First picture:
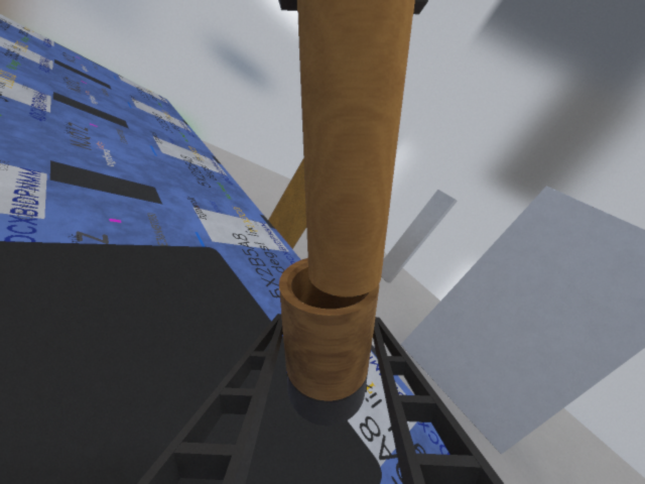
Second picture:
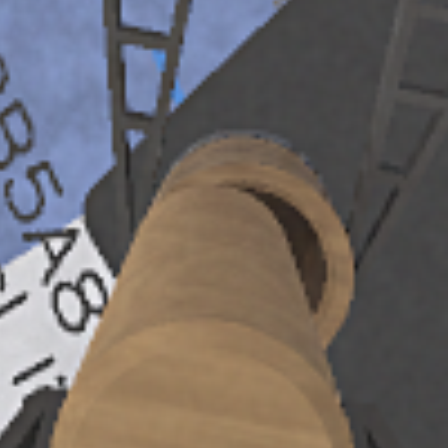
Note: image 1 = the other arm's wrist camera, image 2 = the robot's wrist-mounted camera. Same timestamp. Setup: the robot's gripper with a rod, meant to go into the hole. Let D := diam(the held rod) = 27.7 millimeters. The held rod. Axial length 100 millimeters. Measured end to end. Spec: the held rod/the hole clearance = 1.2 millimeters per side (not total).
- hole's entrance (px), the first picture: (329, 280)
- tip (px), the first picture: (344, 277)
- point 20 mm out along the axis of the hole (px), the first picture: (330, 234)
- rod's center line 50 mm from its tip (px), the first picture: (349, 139)
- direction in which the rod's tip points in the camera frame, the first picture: [0.01, 0.88, 0.47]
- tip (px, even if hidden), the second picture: (210, 261)
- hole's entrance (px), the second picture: (242, 273)
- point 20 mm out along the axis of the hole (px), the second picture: (242, 301)
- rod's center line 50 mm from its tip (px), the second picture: (207, 335)
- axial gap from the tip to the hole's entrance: 2.8 mm
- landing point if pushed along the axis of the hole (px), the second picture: (211, 258)
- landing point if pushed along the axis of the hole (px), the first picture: (344, 282)

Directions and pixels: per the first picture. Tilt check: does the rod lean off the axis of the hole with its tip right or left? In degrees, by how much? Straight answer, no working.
right, 1 degree

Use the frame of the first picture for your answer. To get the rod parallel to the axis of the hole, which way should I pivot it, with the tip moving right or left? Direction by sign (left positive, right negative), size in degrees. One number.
+1

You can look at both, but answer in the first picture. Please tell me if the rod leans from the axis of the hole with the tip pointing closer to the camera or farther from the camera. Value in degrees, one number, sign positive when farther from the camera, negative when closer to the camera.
+1

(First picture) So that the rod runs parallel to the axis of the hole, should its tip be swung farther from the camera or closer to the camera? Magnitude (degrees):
closer, 1 degree
